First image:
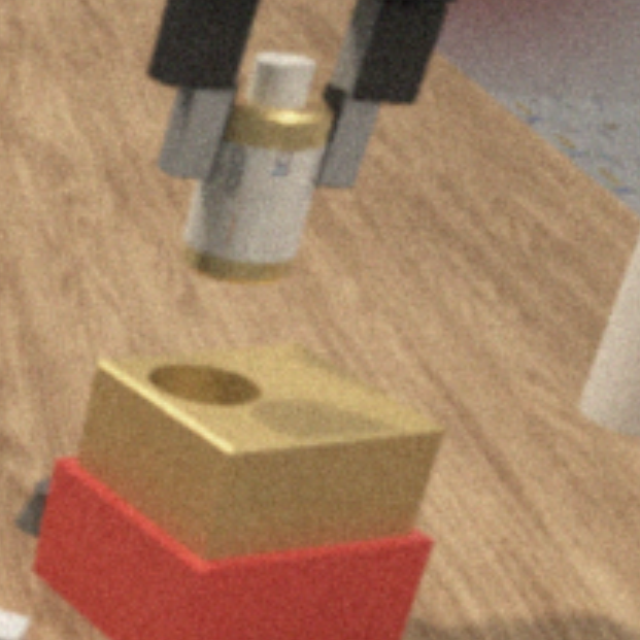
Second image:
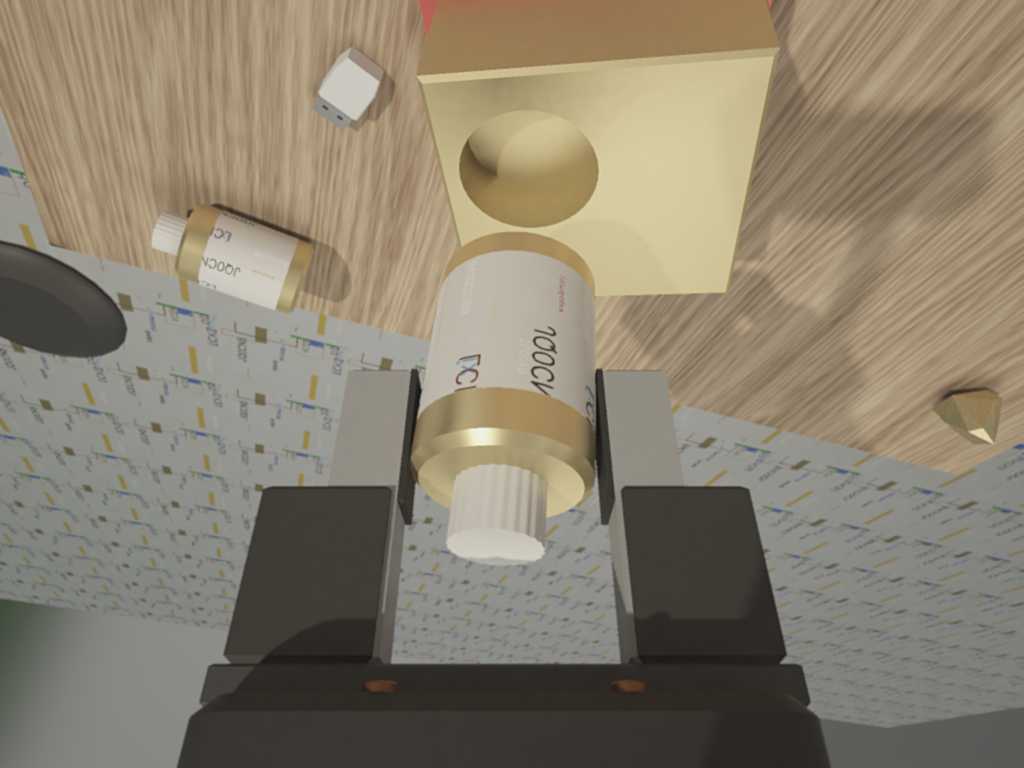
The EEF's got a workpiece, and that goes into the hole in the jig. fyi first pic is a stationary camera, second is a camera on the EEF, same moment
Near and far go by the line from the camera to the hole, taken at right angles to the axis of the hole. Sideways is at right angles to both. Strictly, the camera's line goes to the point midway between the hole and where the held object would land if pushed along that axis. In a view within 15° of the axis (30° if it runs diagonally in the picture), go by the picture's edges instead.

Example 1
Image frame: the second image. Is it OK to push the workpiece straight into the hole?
Yes. It's lined up and straight, so guide it straight in.

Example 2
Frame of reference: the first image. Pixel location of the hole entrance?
[204, 384]

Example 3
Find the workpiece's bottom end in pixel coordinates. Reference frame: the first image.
[234, 269]

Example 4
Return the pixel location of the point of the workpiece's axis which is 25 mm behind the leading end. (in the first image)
[253, 190]

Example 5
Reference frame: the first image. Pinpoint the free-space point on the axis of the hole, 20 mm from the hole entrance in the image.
[219, 326]

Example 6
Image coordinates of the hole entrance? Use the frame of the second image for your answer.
[528, 174]

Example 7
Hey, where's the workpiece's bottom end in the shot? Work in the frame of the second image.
[519, 283]

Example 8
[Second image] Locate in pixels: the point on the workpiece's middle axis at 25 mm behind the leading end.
[511, 369]

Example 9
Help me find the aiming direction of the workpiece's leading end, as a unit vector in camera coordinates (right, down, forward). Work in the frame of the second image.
[0.07, -0.81, 0.58]

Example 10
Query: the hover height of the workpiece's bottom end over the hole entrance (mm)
39

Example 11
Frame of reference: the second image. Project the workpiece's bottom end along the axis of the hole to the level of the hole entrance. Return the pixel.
[528, 175]

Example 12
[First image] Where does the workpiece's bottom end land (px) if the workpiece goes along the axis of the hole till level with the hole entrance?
[205, 384]
